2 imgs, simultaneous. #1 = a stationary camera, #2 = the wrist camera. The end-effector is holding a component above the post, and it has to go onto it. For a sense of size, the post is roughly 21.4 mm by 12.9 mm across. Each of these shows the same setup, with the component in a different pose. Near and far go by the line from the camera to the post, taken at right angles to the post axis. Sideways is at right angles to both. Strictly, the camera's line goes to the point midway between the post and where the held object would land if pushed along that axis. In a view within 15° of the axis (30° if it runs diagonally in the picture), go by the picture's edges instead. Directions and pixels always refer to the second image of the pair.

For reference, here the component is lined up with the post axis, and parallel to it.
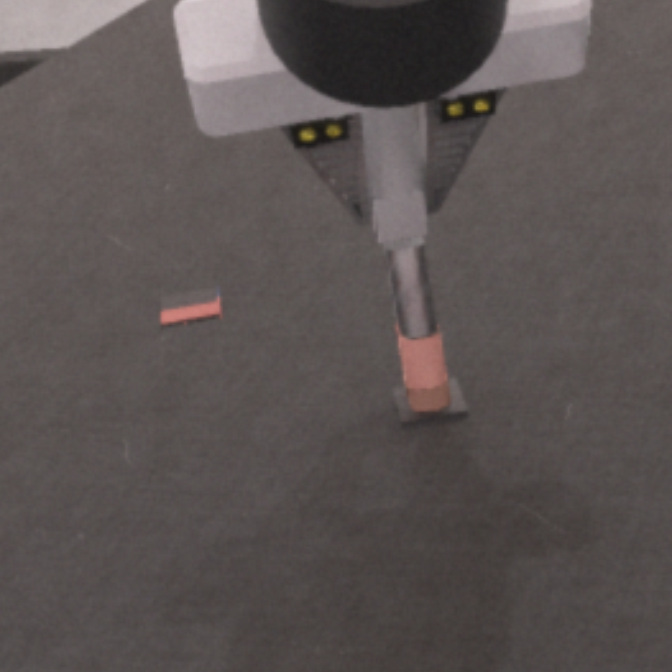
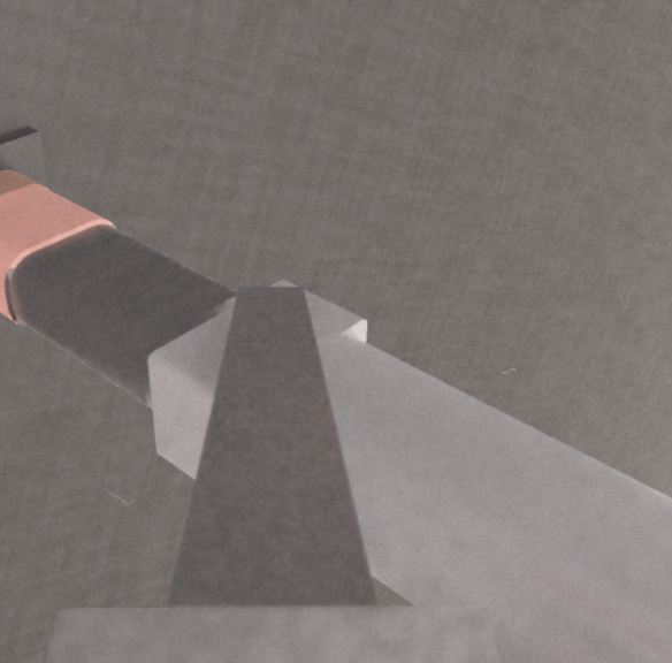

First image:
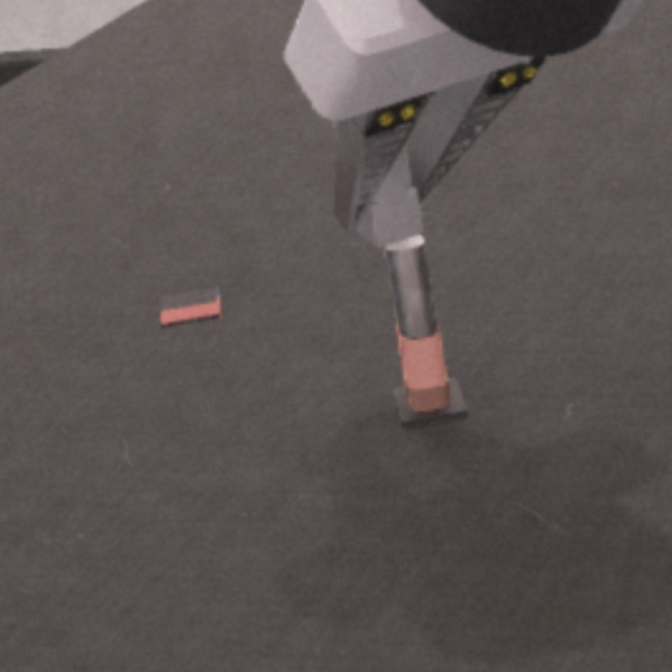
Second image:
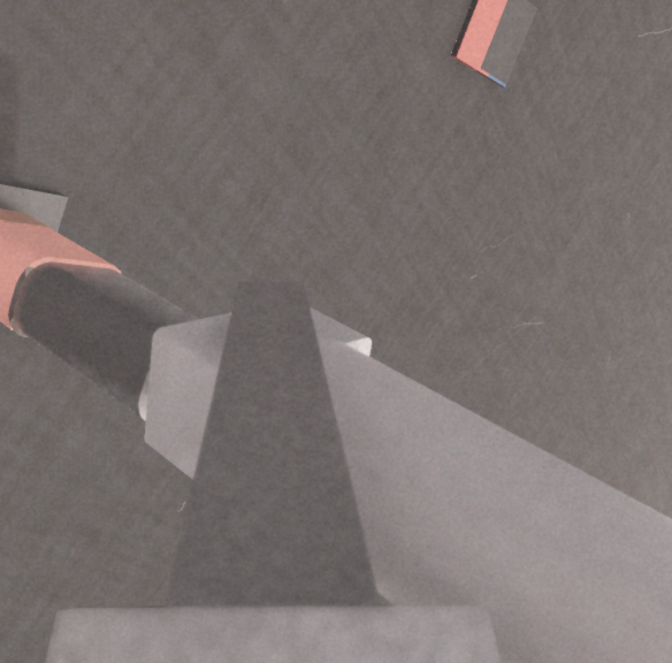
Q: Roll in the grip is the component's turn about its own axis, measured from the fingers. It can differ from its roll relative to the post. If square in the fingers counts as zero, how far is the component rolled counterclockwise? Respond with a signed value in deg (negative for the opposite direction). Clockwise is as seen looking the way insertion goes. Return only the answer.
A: -13
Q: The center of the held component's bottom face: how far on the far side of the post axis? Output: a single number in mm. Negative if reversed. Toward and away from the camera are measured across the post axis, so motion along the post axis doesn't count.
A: -3.4
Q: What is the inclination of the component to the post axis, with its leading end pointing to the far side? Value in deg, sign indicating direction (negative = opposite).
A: 5
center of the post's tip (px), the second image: x=197, y=382
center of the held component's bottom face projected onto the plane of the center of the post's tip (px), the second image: x=198, y=353
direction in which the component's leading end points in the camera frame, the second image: [-0.66, -0.37, 0.66]

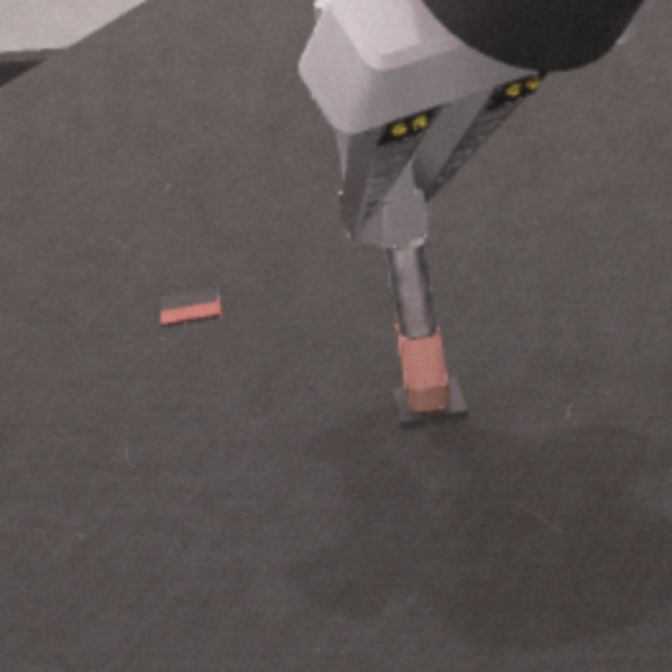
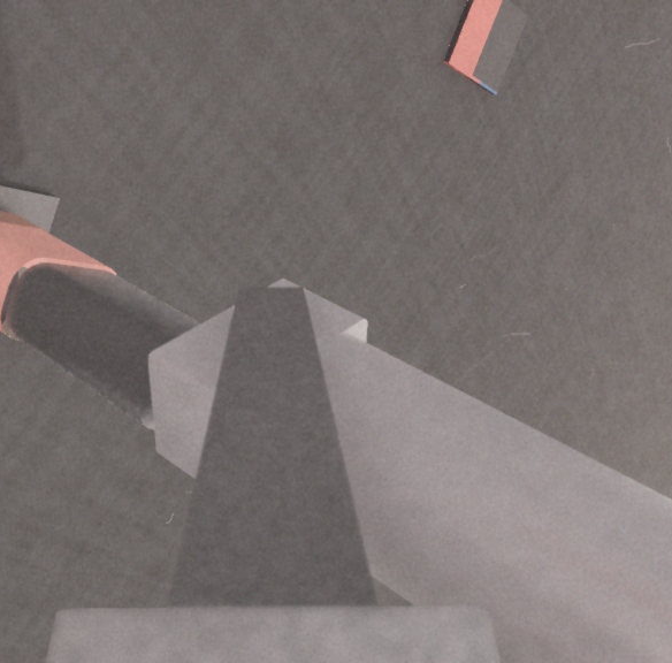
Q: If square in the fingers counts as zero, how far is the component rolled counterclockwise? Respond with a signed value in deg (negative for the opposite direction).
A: 0
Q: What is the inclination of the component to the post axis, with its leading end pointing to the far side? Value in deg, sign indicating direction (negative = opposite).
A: 0
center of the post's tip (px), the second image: x=198, y=387
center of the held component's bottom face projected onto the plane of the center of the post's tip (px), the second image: x=210, y=356
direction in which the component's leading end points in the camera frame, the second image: [-0.73, -0.40, 0.56]
